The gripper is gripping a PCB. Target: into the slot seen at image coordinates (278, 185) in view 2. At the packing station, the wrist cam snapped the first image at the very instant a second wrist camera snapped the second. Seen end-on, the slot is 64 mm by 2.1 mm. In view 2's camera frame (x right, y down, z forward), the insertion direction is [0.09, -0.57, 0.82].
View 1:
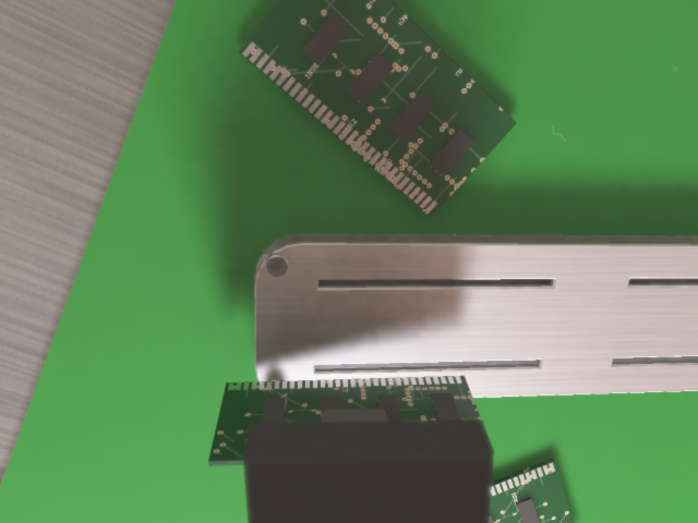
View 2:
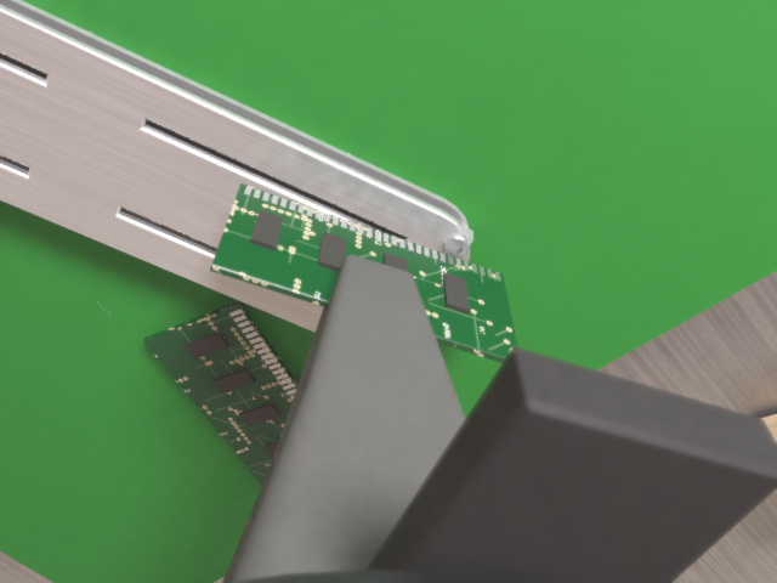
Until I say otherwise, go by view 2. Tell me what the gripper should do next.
Swing the PCB's tail end 5 degrees left, pivoting on its leading end. Turn it 3 degrees clockwise, as seen from its tail end. Shift the PCB 24 mm left and 1 mm to the near side. Then slide it straight in.
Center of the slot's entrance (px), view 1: x=430, y=366
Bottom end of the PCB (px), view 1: x=346, y=381
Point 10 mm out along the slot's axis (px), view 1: x=440, y=385
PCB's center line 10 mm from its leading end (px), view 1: x=347, y=402
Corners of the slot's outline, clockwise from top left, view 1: x=317, y=365, x=538, y=360, x=537, y=367, x=317, y=372
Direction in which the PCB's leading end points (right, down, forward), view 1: [-0.05, -0.37, 0.93]
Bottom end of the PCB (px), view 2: x=375, y=232
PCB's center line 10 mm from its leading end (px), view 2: x=374, y=256
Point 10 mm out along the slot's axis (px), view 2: x=268, y=205
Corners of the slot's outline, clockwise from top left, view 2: x=147, y=121, x=404, y=237, x=400, y=244, x=145, y=129
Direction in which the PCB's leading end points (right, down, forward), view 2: [0.01, -0.58, 0.81]
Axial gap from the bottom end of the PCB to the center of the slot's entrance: 4 mm
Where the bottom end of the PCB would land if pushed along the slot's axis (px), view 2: x=377, y=223
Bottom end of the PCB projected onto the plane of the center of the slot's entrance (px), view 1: x=344, y=373
